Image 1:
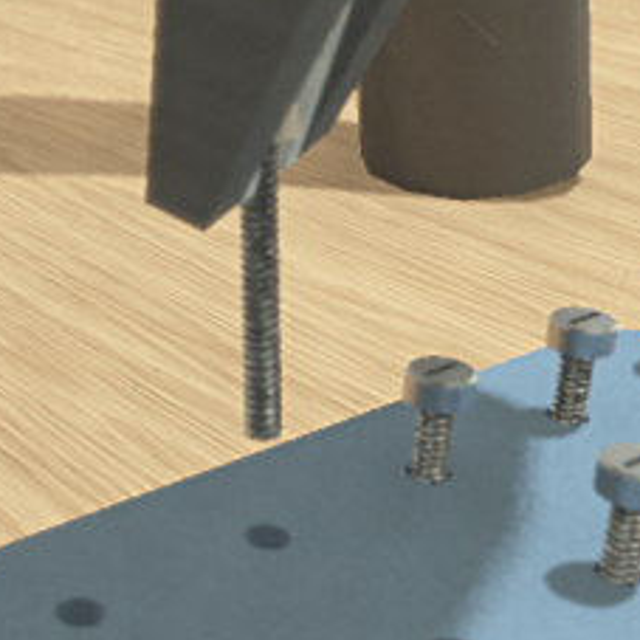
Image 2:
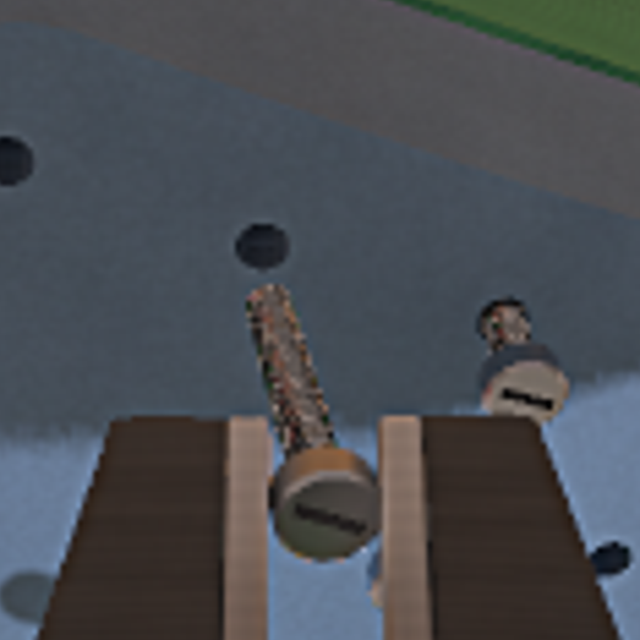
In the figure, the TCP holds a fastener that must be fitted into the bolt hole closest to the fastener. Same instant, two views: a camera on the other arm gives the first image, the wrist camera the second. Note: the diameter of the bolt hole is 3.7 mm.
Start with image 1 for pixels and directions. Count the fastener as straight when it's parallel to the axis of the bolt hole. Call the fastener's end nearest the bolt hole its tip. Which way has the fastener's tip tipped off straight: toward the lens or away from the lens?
Toward the lens, by 6°.
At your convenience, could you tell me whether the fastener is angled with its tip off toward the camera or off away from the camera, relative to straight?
Toward
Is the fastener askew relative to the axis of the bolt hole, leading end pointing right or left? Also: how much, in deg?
Right, 5 degrees
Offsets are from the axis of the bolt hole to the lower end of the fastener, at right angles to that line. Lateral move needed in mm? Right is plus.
1 mm
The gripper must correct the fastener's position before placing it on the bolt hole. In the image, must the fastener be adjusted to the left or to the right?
To the right
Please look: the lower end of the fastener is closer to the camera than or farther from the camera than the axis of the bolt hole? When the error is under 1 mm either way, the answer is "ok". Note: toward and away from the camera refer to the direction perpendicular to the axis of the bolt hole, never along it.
ok
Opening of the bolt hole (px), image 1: (268, 537)
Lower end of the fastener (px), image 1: (263, 434)
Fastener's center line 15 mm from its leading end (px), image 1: (259, 241)
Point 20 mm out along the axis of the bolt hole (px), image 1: (287, 298)
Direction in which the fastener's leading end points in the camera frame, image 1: [0.07, 0.96, 0.28]
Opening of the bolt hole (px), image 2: (262, 247)
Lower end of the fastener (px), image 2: (268, 304)
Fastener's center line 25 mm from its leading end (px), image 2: (328, 516)
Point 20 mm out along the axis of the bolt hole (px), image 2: (279, 424)
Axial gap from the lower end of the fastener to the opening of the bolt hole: 9 mm
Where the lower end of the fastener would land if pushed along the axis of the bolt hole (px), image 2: (262, 234)
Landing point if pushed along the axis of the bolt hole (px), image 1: (255, 533)
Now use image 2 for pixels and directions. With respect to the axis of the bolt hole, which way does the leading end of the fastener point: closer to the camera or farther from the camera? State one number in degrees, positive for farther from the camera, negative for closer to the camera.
+7
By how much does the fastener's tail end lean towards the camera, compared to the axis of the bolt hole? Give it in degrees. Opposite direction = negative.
+7
